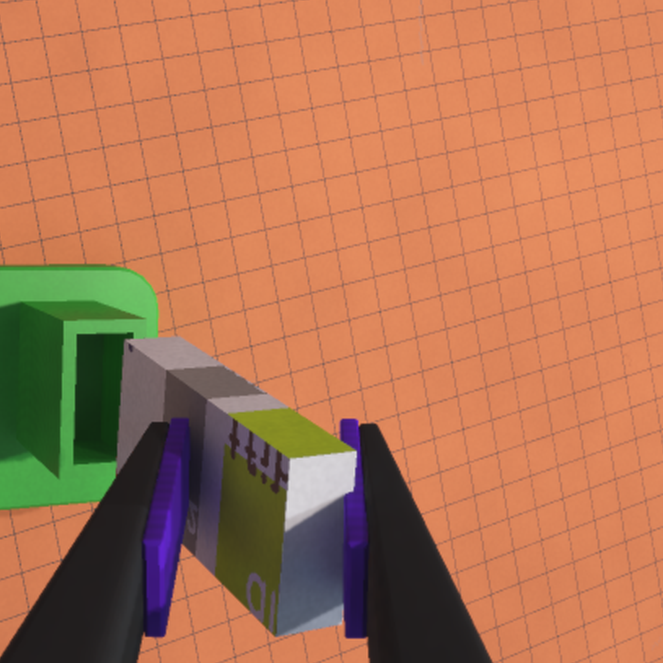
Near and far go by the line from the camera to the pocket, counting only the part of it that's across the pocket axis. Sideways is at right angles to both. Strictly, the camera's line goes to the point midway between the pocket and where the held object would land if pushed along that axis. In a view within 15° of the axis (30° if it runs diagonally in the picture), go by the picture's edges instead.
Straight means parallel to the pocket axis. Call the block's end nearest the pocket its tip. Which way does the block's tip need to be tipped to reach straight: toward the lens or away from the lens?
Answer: Away from the lens, by 9°.

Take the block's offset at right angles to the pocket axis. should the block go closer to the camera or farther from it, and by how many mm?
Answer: farther from the camera, 3.6 mm

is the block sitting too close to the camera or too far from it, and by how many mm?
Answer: too close to the camera, 3.6 mm

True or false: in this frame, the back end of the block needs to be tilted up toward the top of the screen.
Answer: True

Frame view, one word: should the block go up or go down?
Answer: down

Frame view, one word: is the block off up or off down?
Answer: up
